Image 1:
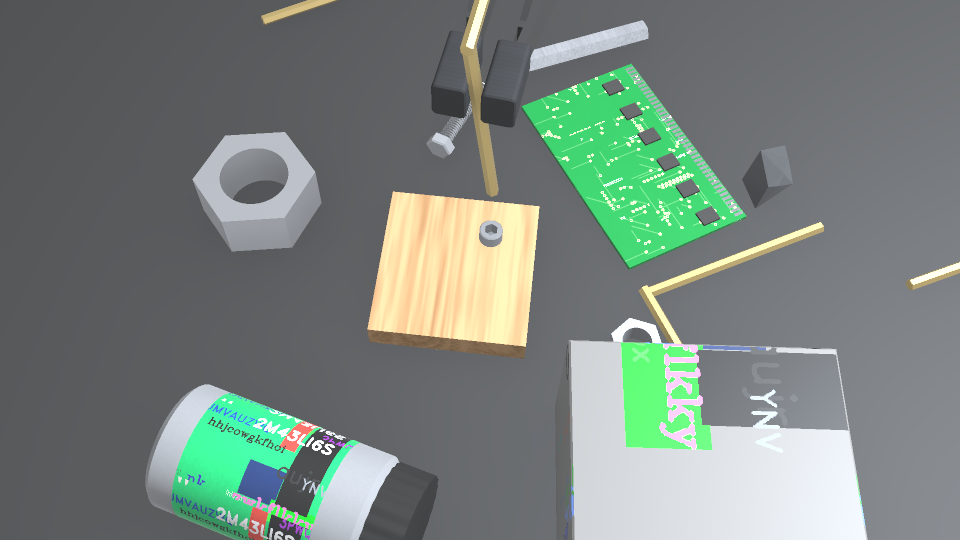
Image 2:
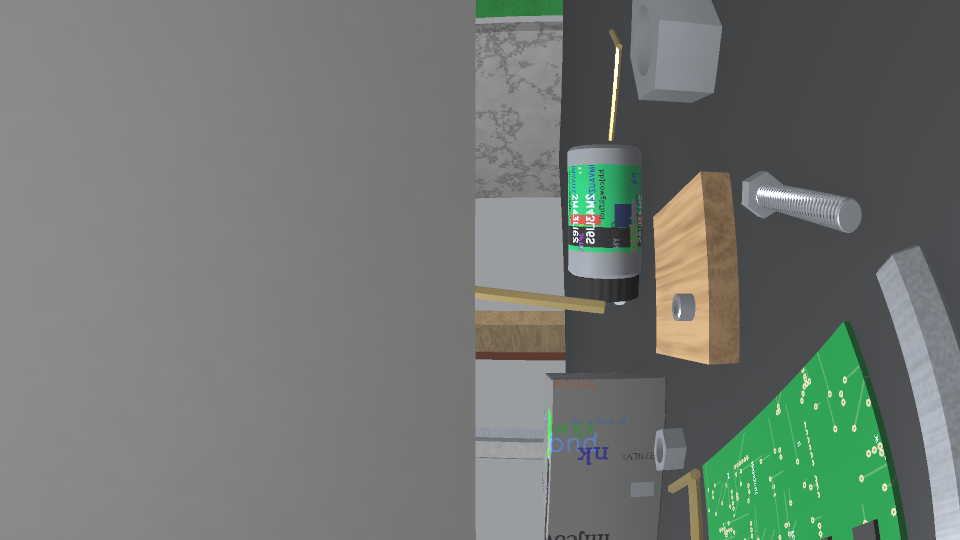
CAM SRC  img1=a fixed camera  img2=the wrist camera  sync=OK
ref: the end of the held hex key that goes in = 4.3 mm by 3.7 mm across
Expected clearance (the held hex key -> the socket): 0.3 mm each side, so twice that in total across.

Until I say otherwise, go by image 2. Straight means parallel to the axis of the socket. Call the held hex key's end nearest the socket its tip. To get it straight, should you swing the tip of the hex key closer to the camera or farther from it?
farther

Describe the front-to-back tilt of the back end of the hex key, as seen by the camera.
Leaning away from the camera

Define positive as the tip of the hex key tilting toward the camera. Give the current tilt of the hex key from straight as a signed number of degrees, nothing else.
2

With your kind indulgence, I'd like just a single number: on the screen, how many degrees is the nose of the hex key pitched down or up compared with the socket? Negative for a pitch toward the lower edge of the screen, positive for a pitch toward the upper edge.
-7°

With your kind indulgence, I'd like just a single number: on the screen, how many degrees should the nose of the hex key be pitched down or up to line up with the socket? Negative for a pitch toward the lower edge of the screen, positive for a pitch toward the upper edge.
+7°

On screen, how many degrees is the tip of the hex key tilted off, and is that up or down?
7°, down
